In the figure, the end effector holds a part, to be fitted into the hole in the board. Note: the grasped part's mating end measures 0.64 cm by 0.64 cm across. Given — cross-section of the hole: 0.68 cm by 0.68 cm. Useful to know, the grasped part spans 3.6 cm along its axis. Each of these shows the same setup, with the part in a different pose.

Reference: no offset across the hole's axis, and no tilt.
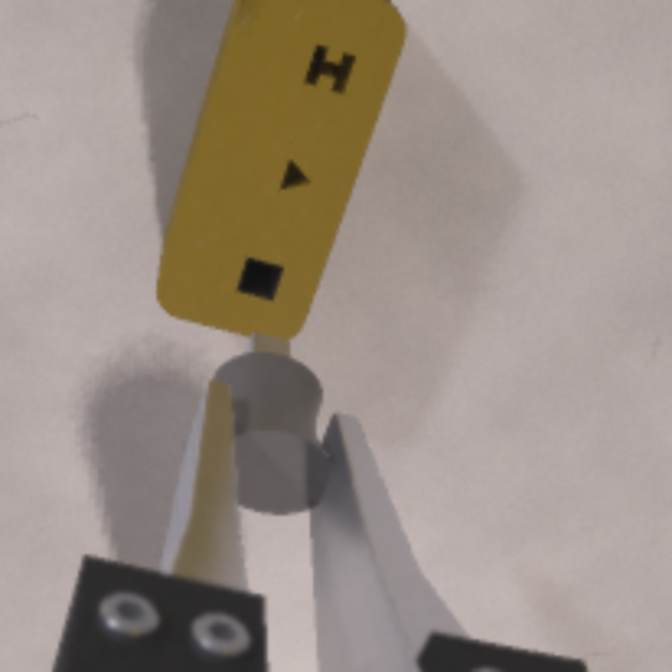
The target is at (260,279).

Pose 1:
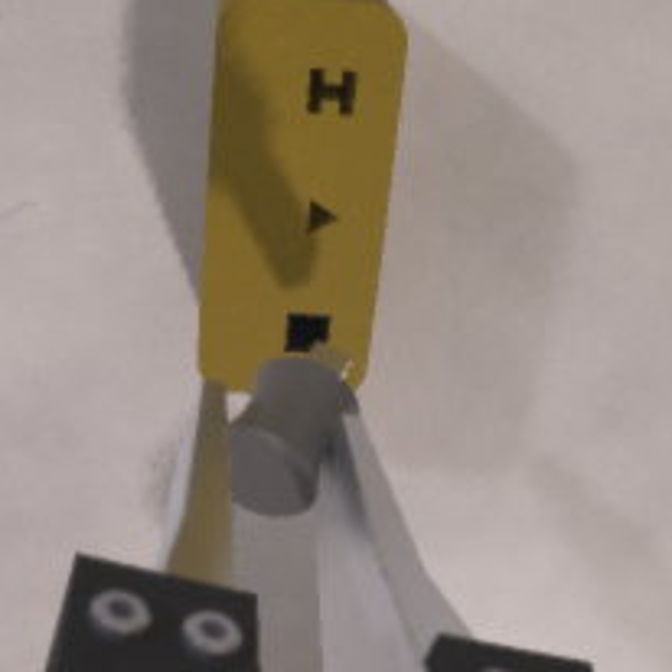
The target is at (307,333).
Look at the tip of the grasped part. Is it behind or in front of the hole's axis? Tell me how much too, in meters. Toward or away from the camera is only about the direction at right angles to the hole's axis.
behind, 0.002 m
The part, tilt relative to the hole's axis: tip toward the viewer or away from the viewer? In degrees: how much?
away, 5.4°
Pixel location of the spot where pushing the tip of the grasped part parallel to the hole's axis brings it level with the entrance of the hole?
(325,341)
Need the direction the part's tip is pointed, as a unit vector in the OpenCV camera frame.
[0.35, -0.44, 0.83]

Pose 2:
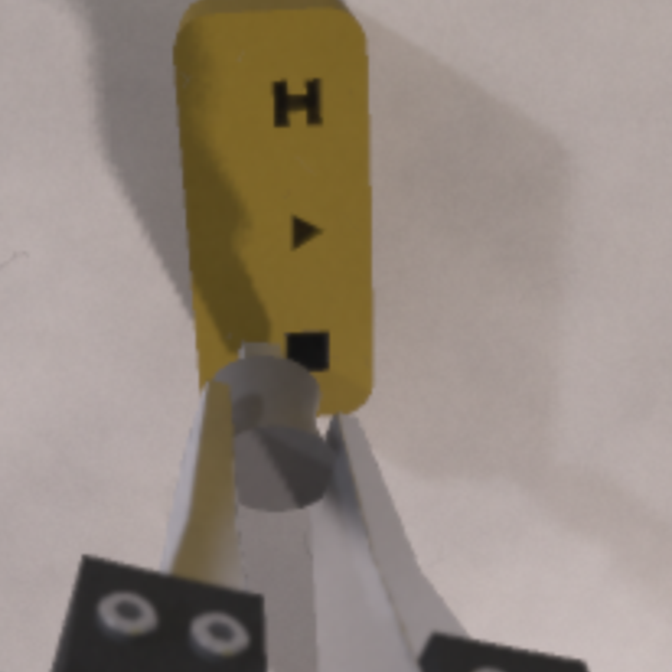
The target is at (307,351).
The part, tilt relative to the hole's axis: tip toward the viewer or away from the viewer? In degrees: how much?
away, 0.2°
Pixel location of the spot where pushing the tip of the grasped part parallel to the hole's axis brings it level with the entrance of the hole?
(258,355)
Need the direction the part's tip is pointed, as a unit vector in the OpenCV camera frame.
[-0.04, -0.45, 0.89]

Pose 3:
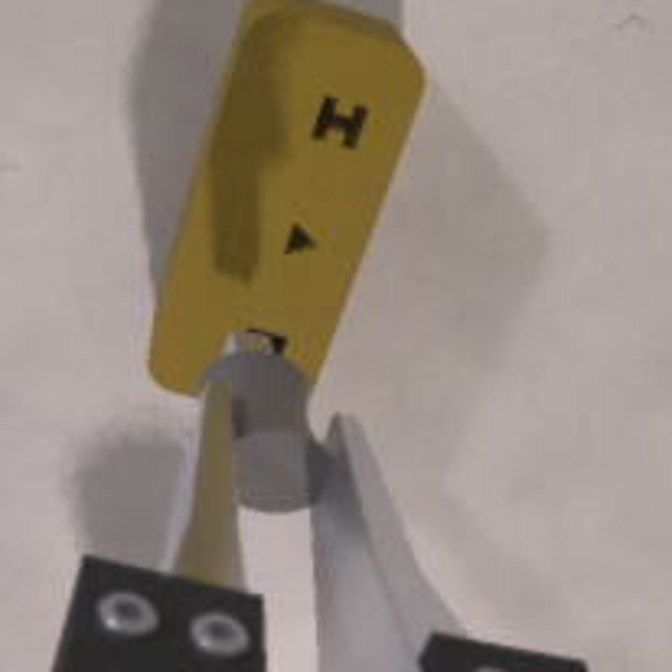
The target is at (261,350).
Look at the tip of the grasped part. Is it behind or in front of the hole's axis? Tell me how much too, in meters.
in front, 0.004 m
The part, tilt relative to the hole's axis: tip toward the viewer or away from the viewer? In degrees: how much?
toward, 1.4°
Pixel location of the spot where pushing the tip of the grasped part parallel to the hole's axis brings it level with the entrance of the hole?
(244,329)
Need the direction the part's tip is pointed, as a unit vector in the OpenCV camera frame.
[-0.10, -0.51, 0.85]

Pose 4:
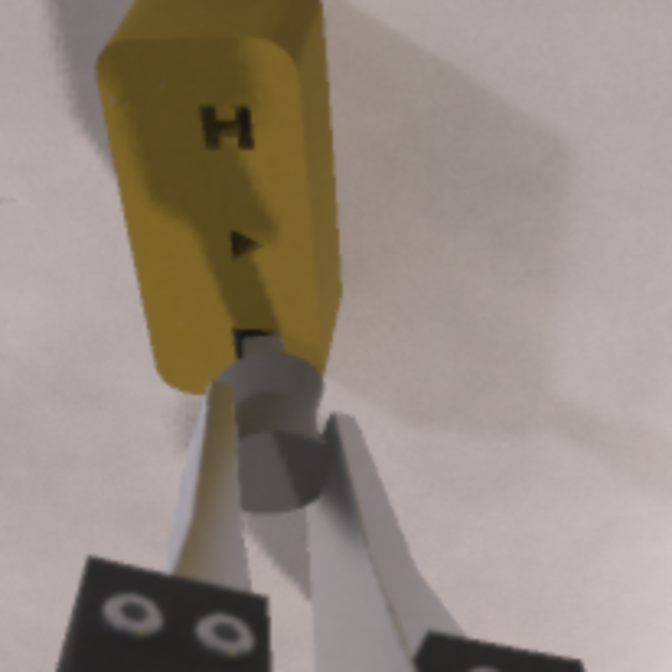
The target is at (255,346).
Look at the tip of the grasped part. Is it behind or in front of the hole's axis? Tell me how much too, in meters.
in front, 0.001 m
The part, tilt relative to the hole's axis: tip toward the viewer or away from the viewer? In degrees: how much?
away, 18.0°
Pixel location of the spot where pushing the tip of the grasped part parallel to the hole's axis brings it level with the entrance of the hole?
(267,345)
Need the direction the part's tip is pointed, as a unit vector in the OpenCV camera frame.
[0.00, -0.50, 0.87]

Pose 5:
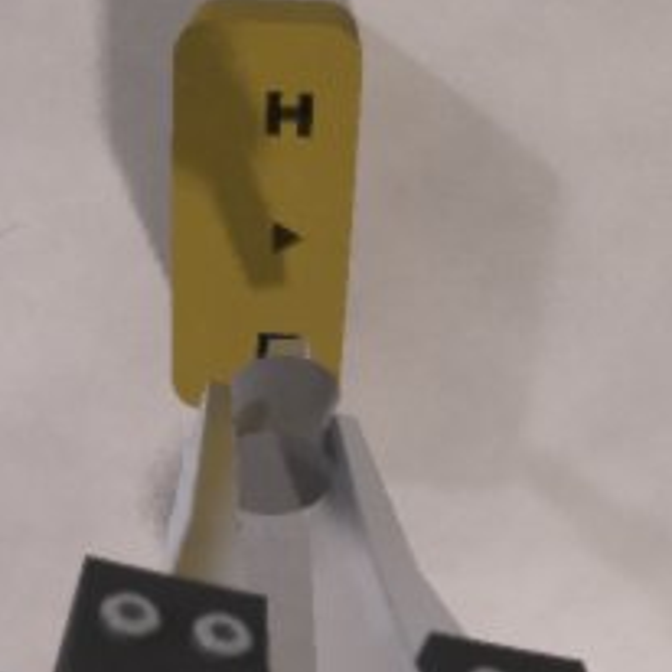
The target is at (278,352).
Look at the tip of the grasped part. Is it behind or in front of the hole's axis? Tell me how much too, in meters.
in front, 0.003 m
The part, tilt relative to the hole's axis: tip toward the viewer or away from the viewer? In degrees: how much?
away, 0.1°
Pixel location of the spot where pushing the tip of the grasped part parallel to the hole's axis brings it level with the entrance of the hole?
(292,336)
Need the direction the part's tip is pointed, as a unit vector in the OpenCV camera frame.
[0.14, -0.49, 0.86]
